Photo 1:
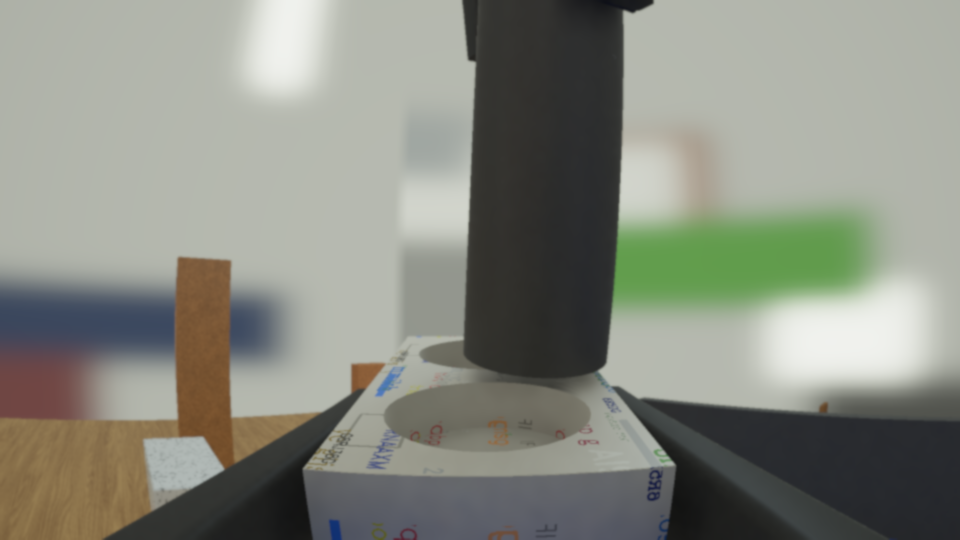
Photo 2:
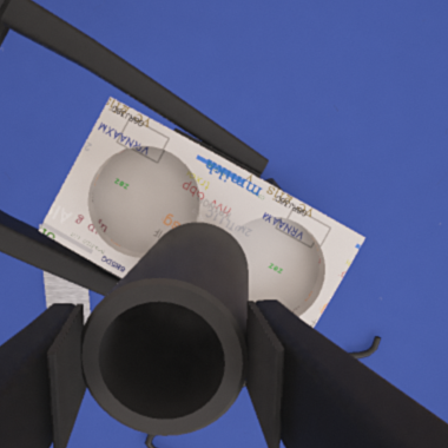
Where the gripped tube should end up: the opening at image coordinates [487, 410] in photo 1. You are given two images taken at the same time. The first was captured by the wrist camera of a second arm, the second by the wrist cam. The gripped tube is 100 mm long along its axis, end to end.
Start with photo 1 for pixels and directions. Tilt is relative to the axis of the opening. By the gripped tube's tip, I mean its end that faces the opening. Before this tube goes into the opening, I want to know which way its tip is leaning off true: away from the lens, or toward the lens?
Away from the lens
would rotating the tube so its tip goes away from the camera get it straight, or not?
no
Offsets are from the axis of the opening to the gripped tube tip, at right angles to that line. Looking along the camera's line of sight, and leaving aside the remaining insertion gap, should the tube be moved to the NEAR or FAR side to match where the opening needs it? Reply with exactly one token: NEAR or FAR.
NEAR
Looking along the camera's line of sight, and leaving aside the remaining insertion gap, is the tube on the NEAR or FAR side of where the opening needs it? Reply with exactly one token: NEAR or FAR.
FAR
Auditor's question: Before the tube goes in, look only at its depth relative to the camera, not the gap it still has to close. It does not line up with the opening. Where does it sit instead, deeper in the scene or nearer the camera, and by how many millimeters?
Deeper in the scene, 32.5 mm
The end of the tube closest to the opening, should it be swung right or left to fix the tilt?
It should be swung right.
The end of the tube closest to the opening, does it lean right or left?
It leans left.
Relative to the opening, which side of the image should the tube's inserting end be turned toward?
Right
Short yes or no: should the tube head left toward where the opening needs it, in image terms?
Yes
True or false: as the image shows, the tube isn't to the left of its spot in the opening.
True
